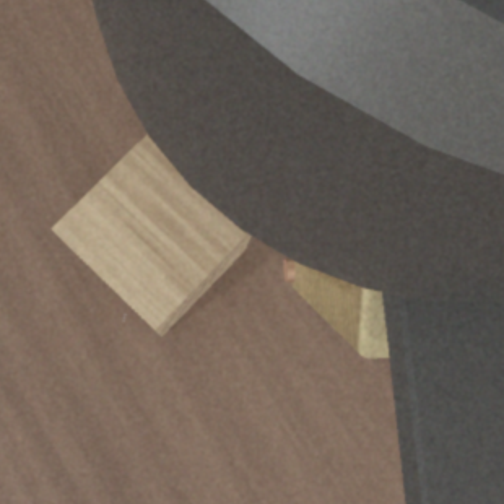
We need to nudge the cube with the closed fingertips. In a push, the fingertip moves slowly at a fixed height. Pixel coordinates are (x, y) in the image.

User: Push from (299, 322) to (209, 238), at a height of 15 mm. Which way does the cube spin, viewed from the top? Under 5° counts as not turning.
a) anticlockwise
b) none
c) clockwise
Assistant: a
